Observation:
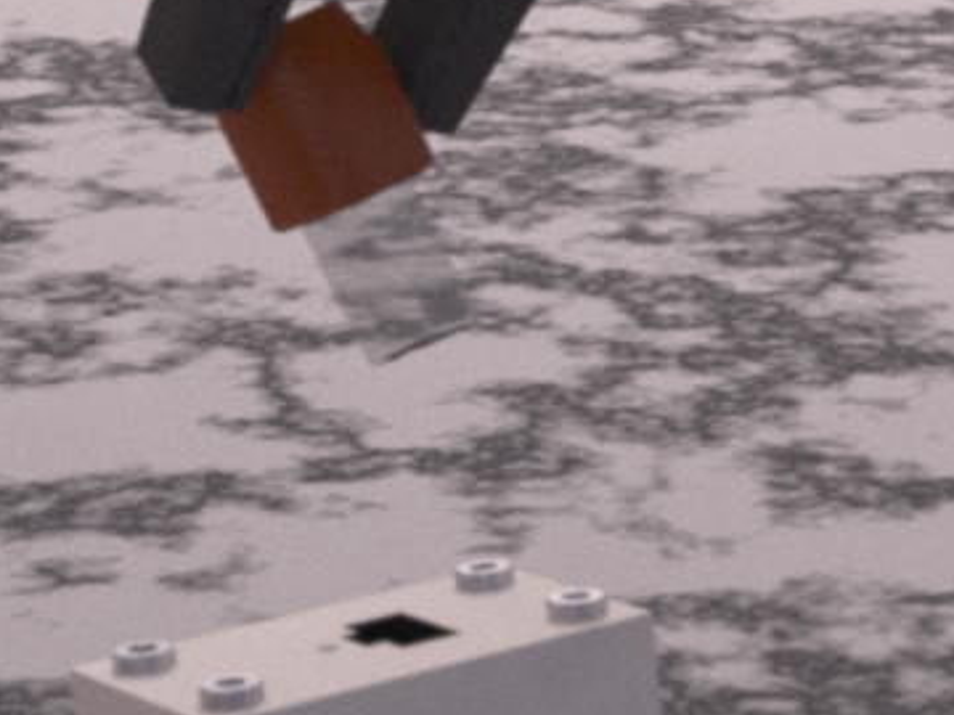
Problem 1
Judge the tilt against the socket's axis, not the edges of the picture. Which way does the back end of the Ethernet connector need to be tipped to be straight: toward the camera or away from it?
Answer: The back end needs to be tipped toward the camera.
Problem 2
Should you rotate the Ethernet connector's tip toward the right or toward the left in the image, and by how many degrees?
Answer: Toward the left, 20°
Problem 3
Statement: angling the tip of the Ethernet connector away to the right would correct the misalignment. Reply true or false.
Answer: false
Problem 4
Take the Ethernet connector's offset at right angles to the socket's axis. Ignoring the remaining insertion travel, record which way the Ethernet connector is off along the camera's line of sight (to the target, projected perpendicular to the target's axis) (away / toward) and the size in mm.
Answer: Toward, 8.0 mm
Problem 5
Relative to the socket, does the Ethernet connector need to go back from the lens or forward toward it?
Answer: Back from the lens, 8.0 mm.
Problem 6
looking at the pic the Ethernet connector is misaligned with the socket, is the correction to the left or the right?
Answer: to the left
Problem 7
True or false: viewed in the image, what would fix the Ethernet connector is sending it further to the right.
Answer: False
